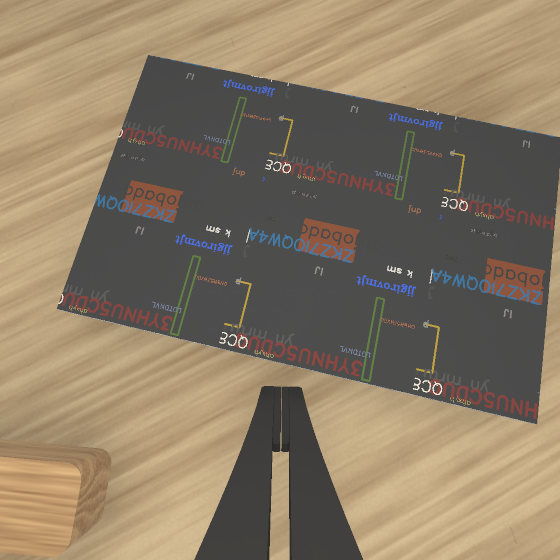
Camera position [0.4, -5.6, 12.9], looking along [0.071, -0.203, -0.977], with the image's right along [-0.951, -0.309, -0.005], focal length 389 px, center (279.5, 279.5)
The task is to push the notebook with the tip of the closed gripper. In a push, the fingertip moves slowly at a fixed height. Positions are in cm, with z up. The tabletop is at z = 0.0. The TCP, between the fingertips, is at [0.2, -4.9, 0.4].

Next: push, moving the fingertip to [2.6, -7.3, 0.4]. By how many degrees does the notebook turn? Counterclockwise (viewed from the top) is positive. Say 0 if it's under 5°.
-14
